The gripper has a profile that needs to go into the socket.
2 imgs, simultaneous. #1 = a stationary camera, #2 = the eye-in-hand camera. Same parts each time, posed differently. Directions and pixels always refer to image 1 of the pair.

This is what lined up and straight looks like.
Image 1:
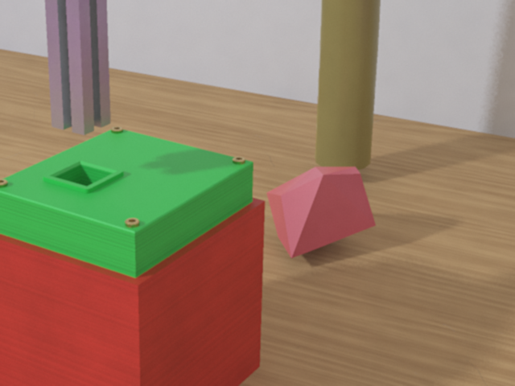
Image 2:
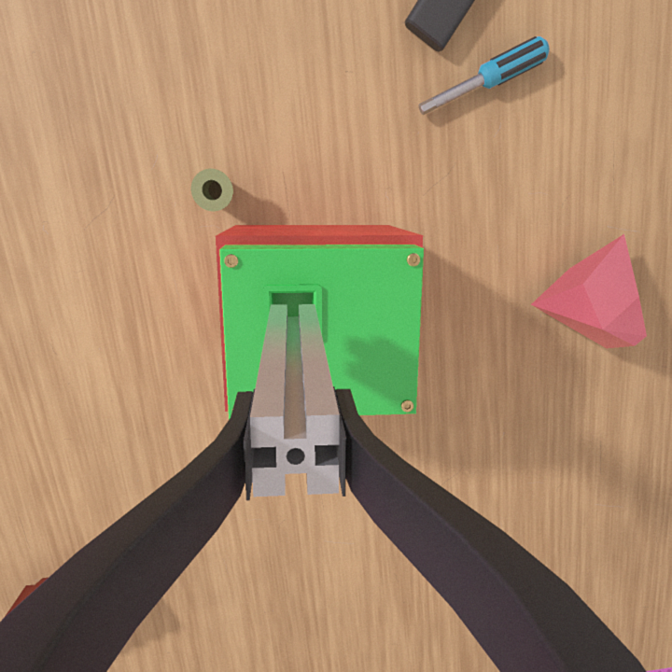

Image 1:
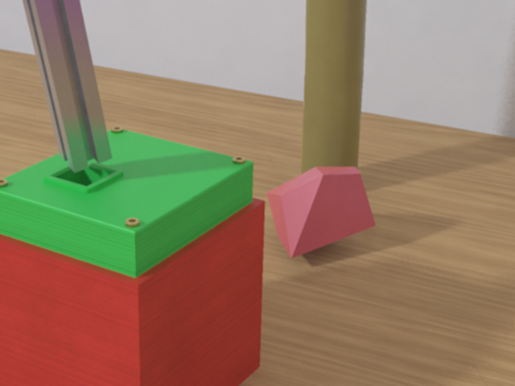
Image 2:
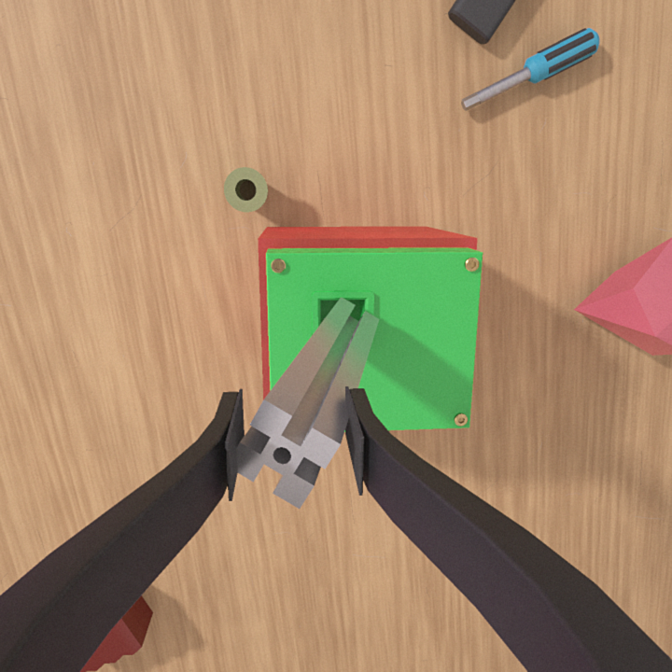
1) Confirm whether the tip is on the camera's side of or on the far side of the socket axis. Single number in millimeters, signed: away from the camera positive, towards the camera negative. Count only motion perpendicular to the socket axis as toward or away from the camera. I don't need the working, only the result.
1.7
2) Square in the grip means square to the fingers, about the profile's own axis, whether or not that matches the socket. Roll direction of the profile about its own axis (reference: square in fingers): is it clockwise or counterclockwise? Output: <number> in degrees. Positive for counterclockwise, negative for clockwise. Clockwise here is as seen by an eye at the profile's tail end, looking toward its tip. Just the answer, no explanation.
-29
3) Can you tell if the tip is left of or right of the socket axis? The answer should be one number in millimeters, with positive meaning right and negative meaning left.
1.4
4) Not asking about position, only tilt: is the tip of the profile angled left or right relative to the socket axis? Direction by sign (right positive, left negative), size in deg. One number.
9
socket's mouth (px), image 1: (83, 173)
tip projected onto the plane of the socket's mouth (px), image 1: (86, 171)
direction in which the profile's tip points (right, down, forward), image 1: [0.09, 0.81, 0.57]

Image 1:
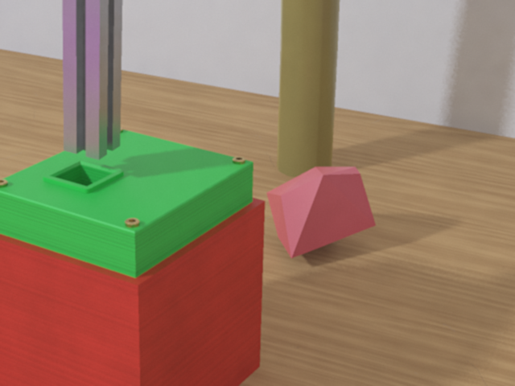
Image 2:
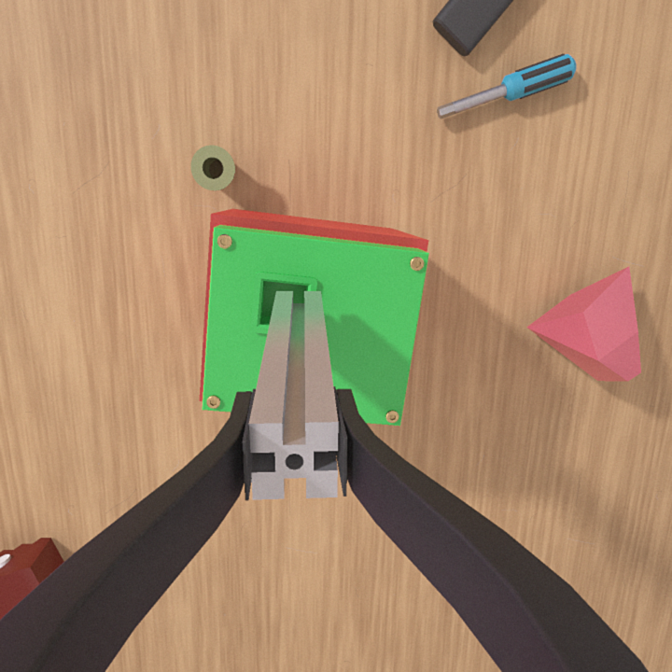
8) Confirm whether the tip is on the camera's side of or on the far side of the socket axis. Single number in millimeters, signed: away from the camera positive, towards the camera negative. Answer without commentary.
5.3
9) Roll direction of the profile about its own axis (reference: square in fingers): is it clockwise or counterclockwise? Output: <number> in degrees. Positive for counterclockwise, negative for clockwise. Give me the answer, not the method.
0
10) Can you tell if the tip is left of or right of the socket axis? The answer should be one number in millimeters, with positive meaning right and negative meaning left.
4.7
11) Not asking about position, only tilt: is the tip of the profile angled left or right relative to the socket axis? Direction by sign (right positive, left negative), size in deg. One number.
-2
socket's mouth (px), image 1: (83, 173)
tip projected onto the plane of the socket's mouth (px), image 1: (93, 168)
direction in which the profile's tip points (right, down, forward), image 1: [-0.07, 0.89, 0.44]

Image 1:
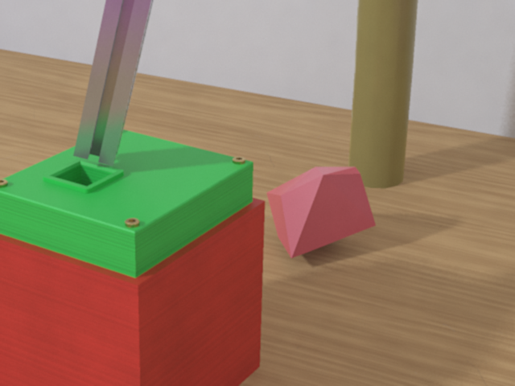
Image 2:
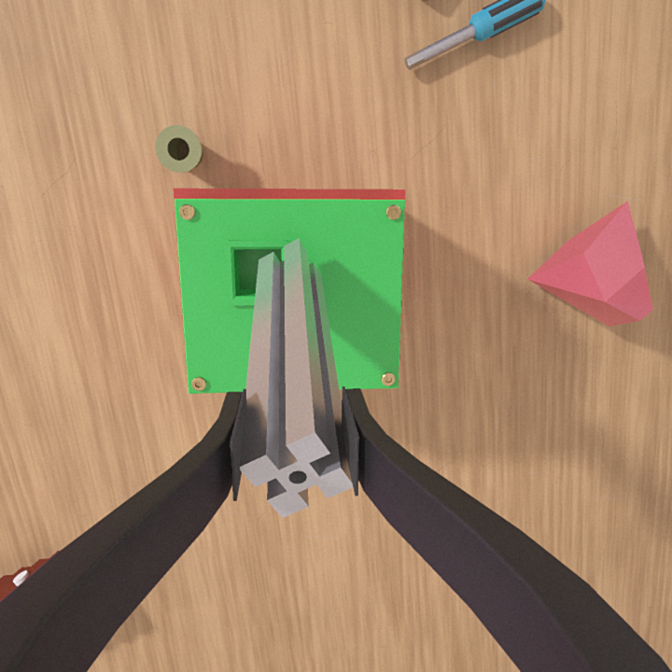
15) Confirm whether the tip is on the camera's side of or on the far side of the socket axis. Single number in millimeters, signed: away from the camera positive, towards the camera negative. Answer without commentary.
13.1
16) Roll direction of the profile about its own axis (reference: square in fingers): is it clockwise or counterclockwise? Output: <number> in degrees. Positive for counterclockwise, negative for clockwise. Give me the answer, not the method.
29
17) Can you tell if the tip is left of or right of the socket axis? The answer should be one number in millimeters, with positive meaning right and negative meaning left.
6.9
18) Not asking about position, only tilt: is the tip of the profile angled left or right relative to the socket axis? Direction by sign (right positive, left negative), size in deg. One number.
-12
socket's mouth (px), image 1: (83, 173)
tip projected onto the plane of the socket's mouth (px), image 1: (97, 162)
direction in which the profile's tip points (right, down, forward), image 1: [-0.26, 0.82, 0.50]

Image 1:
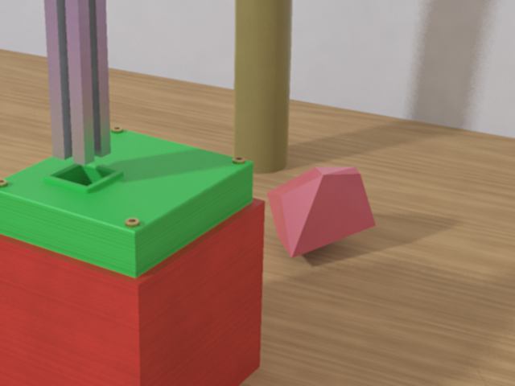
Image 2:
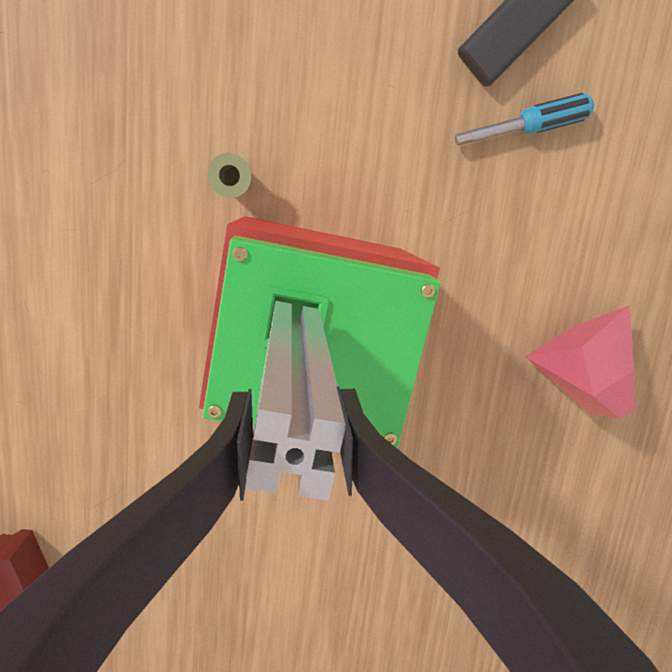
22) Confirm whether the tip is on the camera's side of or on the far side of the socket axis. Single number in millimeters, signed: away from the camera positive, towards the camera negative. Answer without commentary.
0.2
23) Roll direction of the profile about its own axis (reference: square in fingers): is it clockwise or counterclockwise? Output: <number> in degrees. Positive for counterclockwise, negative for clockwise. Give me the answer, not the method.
-12
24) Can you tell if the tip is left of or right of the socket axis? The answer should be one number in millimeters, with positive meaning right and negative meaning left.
-0.3
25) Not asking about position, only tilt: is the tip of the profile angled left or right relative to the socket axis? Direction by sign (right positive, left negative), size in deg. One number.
0
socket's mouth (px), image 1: (83, 173)
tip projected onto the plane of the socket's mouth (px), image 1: (82, 173)
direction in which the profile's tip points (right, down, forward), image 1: [-0.03, 0.91, 0.40]
